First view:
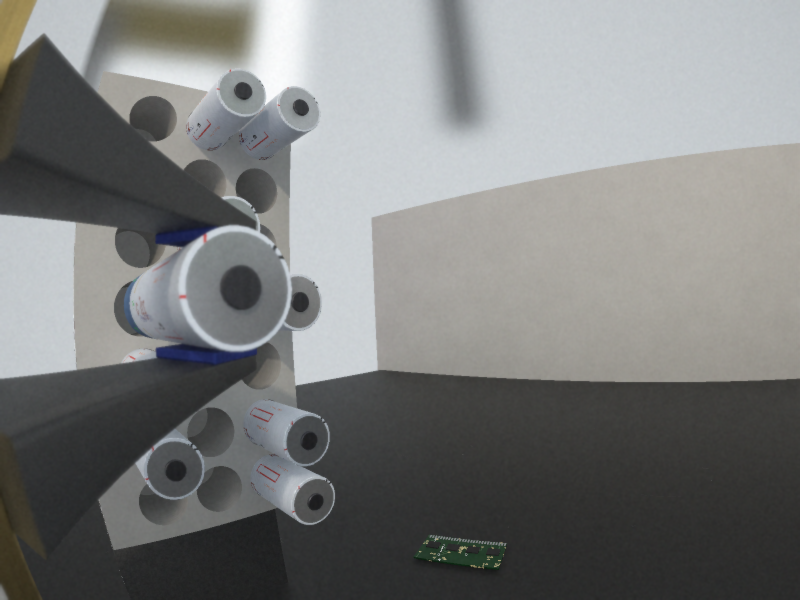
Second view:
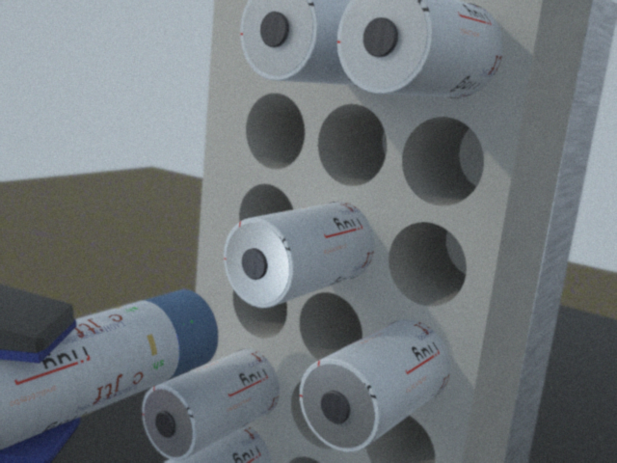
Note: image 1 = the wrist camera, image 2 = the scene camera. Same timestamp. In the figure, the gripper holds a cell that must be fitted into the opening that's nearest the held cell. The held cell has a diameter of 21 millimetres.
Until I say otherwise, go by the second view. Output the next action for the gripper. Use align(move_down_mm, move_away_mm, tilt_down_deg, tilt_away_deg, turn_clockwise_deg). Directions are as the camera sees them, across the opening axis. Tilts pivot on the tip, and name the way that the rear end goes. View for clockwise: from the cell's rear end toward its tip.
align(-0.1, 0.1, 0, 0, 0)
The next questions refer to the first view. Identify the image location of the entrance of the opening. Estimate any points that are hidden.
[140, 308]
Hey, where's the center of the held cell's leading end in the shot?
[154, 304]
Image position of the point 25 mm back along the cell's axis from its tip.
[173, 301]
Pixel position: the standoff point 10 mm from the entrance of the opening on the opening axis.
[144, 307]
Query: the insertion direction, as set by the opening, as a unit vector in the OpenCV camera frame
[-0.72, 0.05, 0.69]
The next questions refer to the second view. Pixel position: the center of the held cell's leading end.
[190, 327]
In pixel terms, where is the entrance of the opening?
[259, 303]
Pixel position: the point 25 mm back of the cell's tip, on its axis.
[114, 354]
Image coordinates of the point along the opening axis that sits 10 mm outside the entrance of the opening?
[237, 311]
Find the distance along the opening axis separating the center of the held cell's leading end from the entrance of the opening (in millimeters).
29
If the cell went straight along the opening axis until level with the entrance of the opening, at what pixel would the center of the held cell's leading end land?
[259, 303]
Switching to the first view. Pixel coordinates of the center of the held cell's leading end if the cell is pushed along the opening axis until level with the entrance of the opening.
[140, 308]
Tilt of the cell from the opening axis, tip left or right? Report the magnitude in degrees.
0 deg
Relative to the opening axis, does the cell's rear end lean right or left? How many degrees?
0 deg
